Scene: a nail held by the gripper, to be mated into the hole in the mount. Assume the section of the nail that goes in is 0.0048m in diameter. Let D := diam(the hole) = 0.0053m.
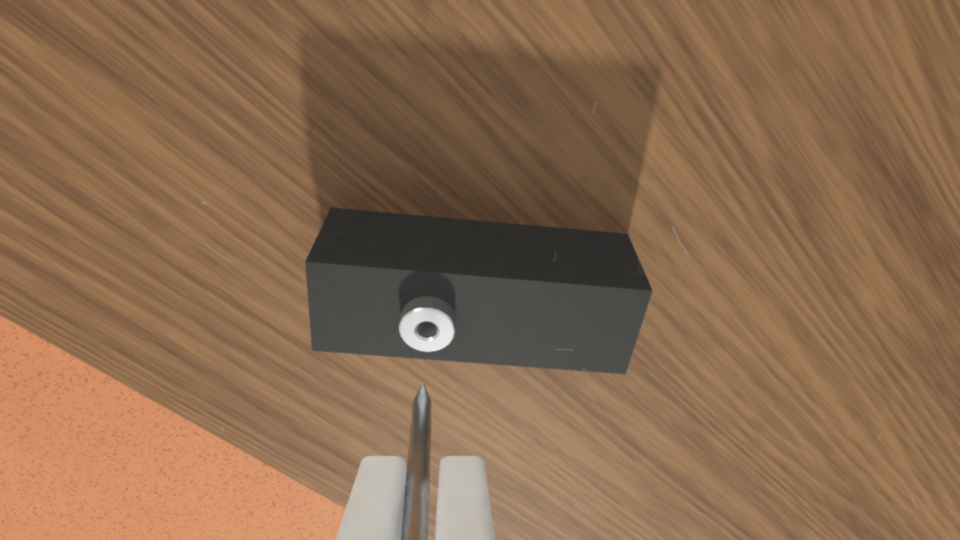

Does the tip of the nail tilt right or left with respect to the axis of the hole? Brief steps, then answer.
Tip at (423, 384)
30 mm back along its center line: (417, 484)
If it were straight, that would be at (410, 492)
The difference has a component of 5.7 px right
At about 5.07 px/mm, that's 5.7 / 5.07 = 1.1 mm
Its rear end leans asin(1.1 / 30) = 2° that way, so its tip points left
Answer: left

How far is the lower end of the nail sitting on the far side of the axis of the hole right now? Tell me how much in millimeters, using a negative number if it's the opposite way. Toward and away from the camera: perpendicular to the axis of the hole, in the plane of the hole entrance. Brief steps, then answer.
Tip at (423, 384), hole at (426, 331)
Gap along the axis ≈ 10.5 mm
Pushed straight in, it lands at (426, 355)
Its miss has a component of 24.5 px farther from the camera
Scale that way ≈ 3.02 px/mm
Offset = 24.5 / 3.02 = 8.1 mm
Answer: +8.1

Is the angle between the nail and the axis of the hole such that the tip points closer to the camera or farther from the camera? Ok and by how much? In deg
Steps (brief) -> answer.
Tip at (423, 384)
30 mm back along its center line: (417, 484)
If it were straight, that would be at (410, 492)
The difference has a component of 8.0 px closer to the camera
At about 3.18 px/mm, that's 8.0 / 3.18 = 2.5 mm
Its rear end leans asin(2.5 / 30) = 5° that way, so its tip points farther from the camera
Answer: farther, 5 degrees
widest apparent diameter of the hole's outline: 21 px
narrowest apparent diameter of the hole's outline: 16 px
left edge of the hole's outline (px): (416, 330)
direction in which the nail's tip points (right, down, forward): [-0.05, -0.48, 0.88]
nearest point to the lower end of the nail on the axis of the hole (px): (423, 359)
